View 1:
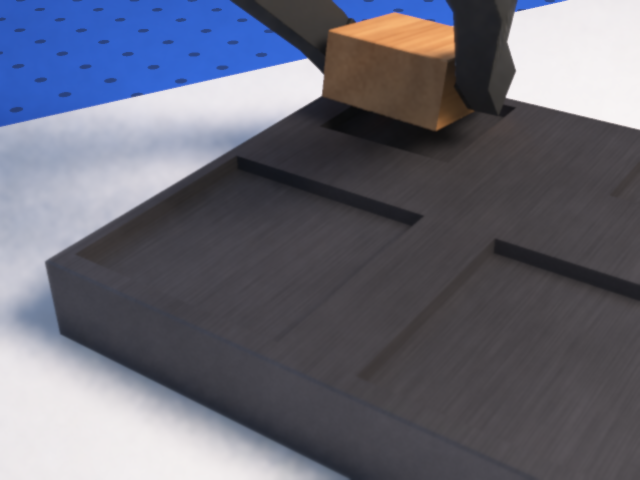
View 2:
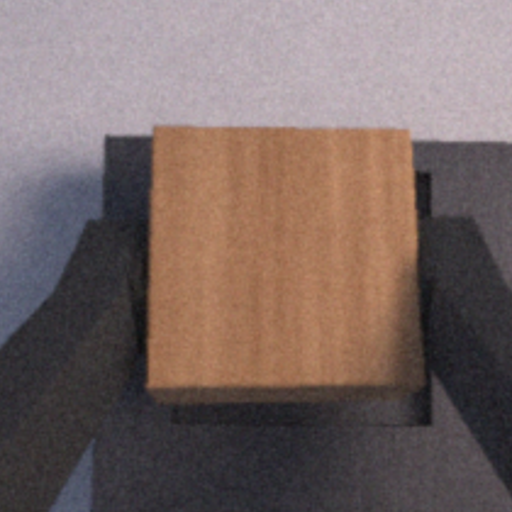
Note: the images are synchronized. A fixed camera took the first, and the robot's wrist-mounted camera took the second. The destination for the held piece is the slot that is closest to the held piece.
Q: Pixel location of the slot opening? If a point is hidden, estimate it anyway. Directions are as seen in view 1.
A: (419, 116)
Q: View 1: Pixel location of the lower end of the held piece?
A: (408, 100)
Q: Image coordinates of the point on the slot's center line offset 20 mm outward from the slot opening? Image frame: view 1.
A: (421, 63)
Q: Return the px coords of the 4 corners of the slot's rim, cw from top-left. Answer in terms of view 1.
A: (319, 126), (395, 78), (516, 107), (448, 163)
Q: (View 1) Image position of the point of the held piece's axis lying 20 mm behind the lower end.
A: (417, 45)
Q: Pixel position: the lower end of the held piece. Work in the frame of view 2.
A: (277, 285)
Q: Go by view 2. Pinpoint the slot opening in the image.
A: (303, 295)
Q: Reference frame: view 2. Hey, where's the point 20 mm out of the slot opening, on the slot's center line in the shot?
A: (308, 286)
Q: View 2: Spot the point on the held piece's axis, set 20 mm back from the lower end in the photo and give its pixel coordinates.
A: (283, 256)
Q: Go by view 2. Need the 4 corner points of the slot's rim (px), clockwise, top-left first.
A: (178, 167), (430, 171), (432, 426), (171, 424)
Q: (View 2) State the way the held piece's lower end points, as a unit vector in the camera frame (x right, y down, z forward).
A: [-0.07, 0.26, 0.96]
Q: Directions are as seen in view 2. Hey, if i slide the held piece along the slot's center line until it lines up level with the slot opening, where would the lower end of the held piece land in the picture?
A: (277, 287)
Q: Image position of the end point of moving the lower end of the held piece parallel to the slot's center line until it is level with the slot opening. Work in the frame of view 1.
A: (408, 111)
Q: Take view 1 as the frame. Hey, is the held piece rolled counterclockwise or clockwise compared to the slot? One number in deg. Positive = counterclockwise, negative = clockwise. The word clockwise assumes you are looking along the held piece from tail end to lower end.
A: +1
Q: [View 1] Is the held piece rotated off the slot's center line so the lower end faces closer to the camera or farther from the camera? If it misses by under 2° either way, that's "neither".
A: closer
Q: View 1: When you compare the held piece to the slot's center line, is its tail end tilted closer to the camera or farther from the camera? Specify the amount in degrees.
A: farther, 7°
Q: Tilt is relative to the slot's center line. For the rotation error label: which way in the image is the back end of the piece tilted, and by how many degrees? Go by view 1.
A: Right, 7°
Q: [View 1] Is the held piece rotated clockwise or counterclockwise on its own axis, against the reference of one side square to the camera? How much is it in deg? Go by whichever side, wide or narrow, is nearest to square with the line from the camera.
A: clockwise, 26°
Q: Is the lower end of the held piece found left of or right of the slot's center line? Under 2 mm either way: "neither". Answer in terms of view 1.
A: left
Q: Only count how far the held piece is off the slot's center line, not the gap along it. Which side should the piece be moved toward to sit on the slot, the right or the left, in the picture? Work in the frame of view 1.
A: right
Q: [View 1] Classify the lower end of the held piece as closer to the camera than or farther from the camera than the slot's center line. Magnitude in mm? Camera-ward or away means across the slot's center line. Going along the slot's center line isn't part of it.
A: farther, 4.0 mm
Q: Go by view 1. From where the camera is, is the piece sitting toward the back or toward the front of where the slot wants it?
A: back
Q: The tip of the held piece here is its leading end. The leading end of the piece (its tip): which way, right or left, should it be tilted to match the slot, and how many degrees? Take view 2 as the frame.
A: Right, 3°
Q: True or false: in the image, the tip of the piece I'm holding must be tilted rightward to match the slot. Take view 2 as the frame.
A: True
